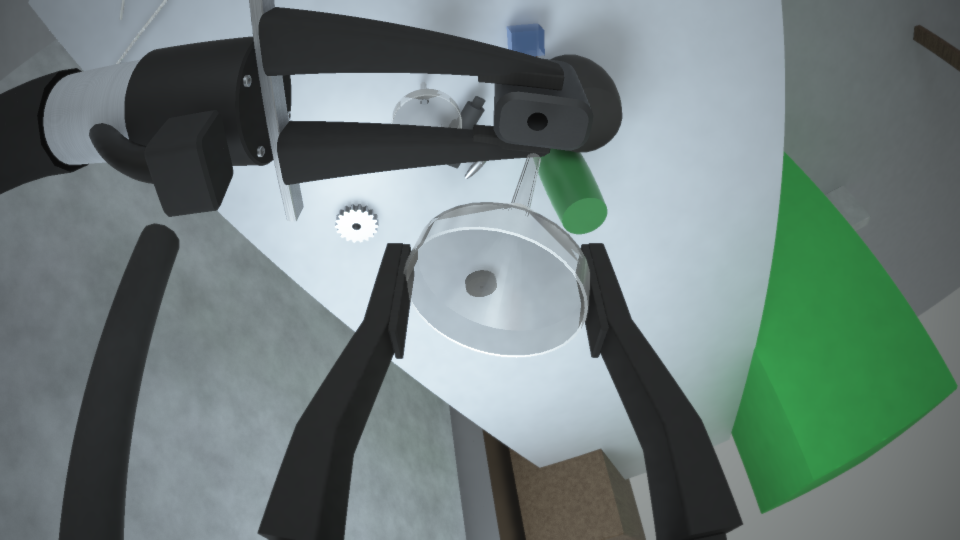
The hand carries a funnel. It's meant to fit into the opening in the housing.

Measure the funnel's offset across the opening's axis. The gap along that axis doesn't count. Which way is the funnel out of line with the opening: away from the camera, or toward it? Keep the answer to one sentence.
It is out of line away from the camera.

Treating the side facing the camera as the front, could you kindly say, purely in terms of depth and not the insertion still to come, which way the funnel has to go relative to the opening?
Toward the front

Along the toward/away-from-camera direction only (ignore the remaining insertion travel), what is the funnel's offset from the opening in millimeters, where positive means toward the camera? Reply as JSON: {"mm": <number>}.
{"mm": -10}

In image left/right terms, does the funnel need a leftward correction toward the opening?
No

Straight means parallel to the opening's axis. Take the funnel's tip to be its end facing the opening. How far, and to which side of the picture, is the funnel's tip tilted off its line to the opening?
11° to the right

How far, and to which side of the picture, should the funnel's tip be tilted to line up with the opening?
11° to the left
